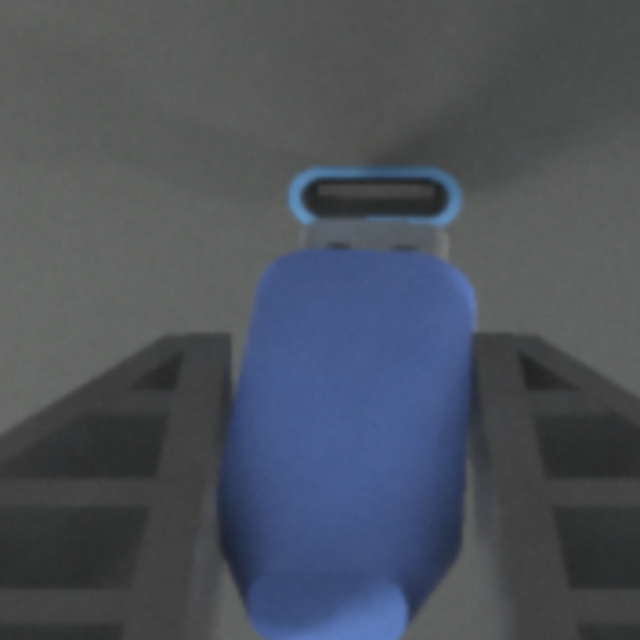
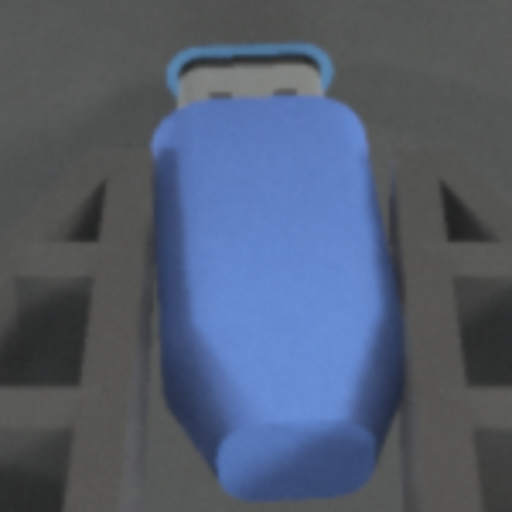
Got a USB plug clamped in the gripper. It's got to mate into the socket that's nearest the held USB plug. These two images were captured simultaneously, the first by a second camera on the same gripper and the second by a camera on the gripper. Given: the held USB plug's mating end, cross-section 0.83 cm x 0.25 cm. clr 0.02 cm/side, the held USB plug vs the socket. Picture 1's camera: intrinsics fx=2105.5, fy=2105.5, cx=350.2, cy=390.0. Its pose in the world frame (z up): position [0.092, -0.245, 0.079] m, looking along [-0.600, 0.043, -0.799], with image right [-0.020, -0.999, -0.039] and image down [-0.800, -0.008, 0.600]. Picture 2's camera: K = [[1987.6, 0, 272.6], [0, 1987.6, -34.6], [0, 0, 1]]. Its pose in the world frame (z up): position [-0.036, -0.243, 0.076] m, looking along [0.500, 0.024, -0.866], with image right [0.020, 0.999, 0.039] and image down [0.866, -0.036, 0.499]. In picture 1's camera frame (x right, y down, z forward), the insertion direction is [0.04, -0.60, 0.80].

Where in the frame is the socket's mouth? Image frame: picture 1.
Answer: (375, 198)

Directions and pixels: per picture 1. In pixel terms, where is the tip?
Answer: (375, 236)

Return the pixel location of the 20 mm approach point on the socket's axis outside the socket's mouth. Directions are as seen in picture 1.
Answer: (363, 410)

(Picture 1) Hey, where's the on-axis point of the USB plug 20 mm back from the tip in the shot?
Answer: (346, 456)

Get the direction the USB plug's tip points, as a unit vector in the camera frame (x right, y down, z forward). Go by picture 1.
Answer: [0.08, -0.60, 0.80]

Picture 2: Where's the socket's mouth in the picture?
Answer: (249, 74)

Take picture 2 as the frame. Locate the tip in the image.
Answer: (249, 82)

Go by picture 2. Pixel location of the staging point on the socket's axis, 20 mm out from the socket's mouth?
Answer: (260, 288)

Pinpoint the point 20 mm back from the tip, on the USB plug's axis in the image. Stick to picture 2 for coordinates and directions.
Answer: (276, 302)

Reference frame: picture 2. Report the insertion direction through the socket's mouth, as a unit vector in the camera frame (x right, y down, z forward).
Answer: [-0.04, -0.50, 0.87]

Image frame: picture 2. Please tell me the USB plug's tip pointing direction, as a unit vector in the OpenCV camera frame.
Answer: [-0.08, -0.50, 0.86]

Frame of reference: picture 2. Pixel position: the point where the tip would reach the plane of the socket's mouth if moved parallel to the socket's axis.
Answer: (248, 59)

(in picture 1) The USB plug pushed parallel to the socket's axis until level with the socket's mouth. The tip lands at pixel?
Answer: (376, 213)

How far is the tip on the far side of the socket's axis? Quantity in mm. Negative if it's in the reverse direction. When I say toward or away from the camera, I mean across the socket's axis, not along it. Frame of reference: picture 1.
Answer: +1

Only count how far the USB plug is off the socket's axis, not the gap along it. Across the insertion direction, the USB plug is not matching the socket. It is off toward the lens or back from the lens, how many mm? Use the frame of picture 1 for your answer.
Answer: Back from the lens, 1 mm.

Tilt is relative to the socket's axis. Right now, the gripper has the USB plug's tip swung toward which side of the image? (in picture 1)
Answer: Right

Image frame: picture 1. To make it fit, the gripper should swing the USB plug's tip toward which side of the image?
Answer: Left

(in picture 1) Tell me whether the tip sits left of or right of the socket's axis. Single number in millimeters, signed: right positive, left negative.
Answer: 0

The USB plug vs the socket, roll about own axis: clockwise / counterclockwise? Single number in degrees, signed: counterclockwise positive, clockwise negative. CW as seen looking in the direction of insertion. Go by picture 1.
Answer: -1

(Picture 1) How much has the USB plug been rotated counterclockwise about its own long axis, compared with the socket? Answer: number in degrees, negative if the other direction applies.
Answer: -1
